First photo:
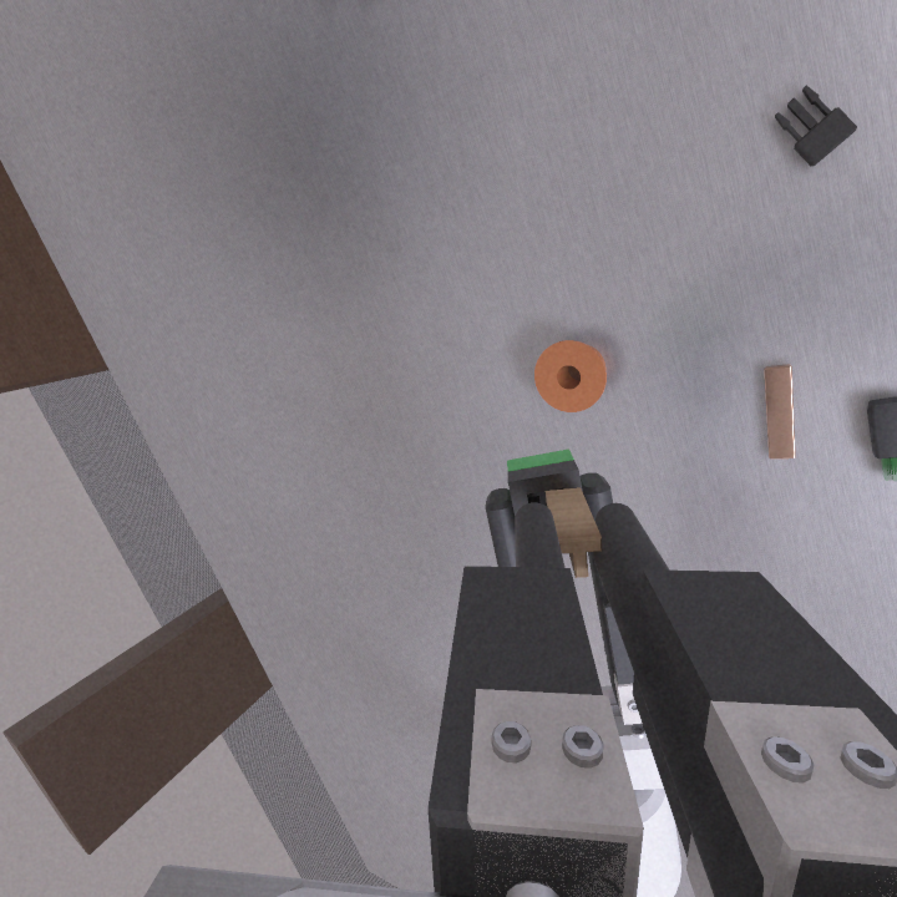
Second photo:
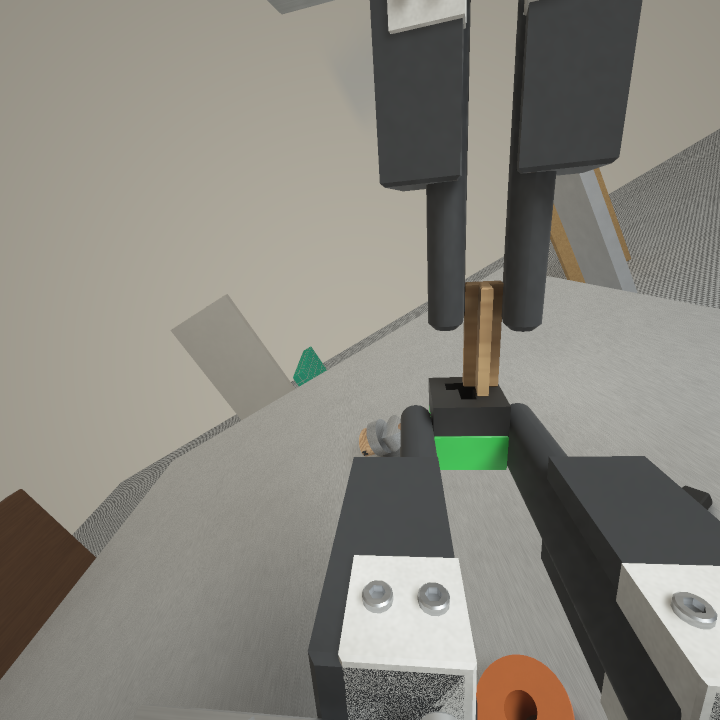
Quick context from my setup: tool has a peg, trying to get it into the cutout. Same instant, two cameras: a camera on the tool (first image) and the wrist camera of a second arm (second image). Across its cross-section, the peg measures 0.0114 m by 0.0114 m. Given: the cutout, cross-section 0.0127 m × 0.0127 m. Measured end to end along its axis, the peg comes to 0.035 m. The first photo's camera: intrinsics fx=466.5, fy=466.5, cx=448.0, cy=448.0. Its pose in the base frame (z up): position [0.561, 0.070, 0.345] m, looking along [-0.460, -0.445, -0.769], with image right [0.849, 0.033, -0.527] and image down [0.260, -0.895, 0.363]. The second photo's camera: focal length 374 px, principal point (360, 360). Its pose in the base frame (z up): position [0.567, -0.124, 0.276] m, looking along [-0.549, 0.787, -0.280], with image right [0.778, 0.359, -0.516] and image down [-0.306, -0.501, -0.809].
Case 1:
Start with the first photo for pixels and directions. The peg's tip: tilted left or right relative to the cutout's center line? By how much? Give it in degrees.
0 degrees

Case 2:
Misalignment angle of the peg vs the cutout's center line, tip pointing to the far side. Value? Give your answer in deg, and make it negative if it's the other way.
0

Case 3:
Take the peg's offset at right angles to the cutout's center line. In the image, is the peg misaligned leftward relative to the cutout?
No

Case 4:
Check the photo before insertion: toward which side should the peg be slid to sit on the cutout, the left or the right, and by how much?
The left, 5.1 mm
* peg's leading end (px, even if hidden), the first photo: (563, 504)
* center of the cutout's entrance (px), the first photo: (548, 508)
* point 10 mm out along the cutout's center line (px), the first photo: (551, 521)
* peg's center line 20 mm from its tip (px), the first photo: (572, 532)
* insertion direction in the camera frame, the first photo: [0.11, -0.29, 0.95]
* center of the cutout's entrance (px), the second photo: (465, 390)
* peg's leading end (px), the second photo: (481, 389)
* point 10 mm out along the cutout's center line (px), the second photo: (466, 363)
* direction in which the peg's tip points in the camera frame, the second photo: [0.08, 0.93, 0.35]
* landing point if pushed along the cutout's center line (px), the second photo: (481, 389)
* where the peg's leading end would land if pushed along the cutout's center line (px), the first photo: (563, 504)

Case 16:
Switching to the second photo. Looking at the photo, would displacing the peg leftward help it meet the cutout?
Yes

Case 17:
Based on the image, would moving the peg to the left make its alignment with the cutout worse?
No
